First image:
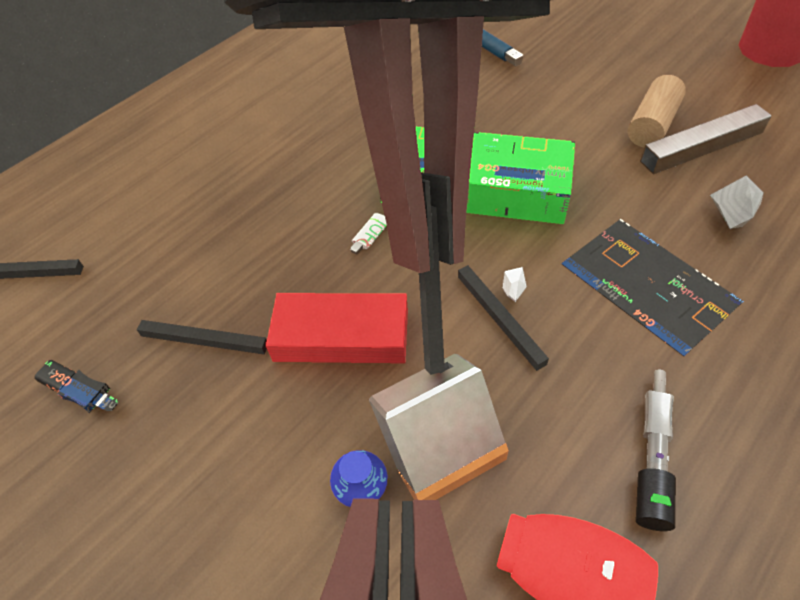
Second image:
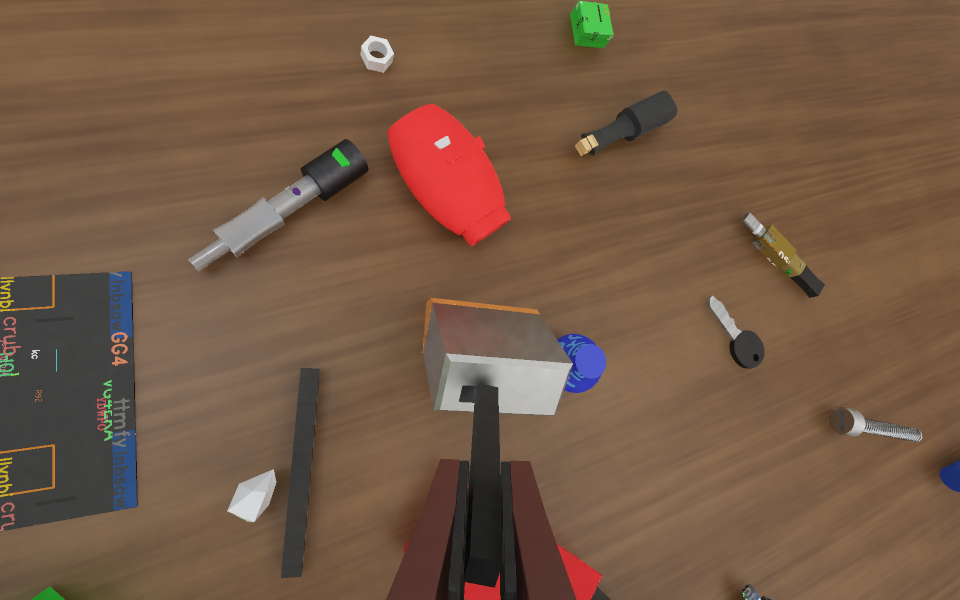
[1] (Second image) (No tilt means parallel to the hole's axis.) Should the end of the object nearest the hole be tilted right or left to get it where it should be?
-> left
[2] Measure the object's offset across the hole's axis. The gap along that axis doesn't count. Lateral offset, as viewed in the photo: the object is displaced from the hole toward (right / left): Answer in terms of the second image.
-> Right
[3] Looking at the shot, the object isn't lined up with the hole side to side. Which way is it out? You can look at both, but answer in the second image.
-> Right
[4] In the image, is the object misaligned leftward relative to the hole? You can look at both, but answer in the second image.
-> No
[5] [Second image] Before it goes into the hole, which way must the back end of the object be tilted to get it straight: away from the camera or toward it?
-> The back end must be tilted 10.8° away from the camera.
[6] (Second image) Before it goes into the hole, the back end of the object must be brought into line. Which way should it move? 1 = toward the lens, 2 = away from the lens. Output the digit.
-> 2
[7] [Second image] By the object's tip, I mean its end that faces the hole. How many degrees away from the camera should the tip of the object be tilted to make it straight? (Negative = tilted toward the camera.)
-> -10.8°
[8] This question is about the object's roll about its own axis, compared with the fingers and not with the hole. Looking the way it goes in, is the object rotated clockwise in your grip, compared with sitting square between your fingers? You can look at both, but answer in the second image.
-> Yes
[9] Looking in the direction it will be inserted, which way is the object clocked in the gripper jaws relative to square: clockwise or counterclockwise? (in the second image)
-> Clockwise
